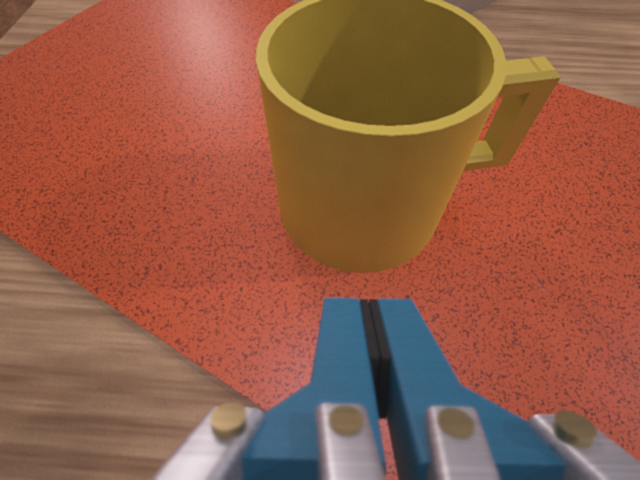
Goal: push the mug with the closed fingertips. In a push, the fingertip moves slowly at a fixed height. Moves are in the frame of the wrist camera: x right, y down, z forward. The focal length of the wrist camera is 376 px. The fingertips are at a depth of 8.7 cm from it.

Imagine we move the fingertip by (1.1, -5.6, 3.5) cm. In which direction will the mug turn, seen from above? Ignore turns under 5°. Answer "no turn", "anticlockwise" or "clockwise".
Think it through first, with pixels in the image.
The push goes from (366, 325) to (385, 127).
In the image, it goes mostly up.
The center of mass is at (379, 151). Projected to the push's height, it's at (389, 92).
The push's line passes through the center of mass.
Pushing up, through the center of mass, slides it with almost no turn.
Answer: no turn
